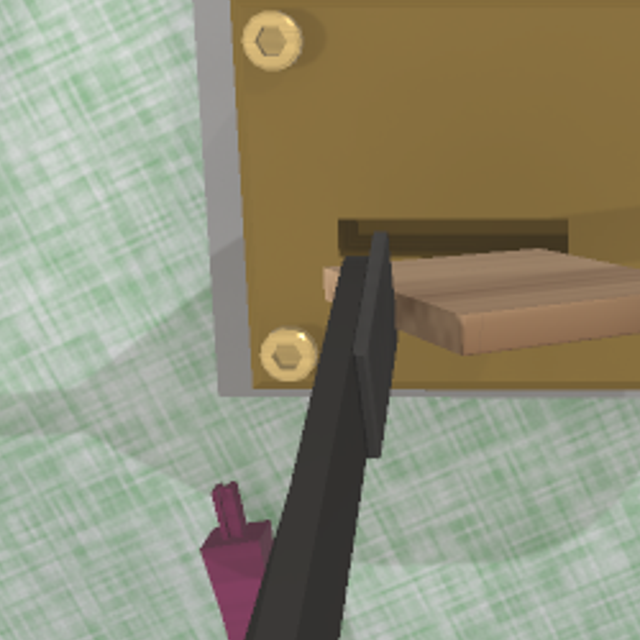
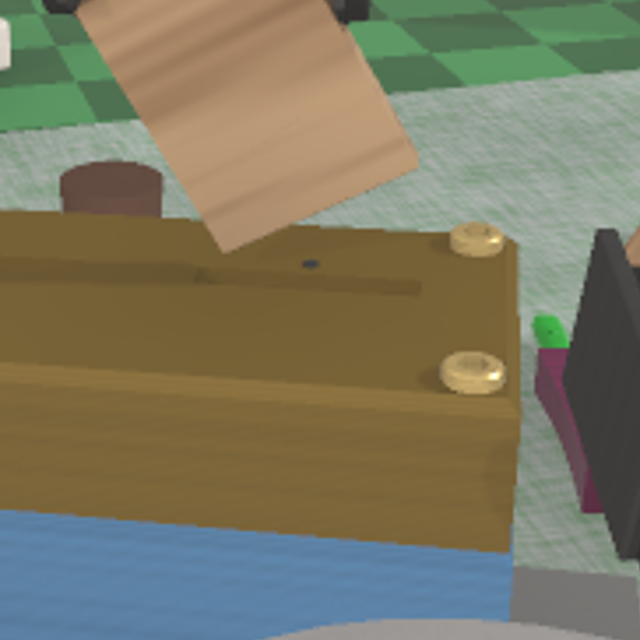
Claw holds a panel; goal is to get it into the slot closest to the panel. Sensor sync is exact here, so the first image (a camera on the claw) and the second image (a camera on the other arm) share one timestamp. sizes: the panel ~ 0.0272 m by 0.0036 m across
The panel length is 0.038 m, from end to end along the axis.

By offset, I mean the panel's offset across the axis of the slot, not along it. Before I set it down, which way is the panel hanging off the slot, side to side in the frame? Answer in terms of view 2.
Right
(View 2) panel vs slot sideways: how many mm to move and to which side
1.4 mm, left
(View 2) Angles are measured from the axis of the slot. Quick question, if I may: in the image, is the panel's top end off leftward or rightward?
It is off 29° leftward.
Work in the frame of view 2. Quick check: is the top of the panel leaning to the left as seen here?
Yes.
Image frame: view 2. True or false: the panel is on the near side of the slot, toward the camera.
False
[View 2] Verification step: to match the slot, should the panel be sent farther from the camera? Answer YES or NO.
NO
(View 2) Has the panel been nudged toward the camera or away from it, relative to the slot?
Away from it
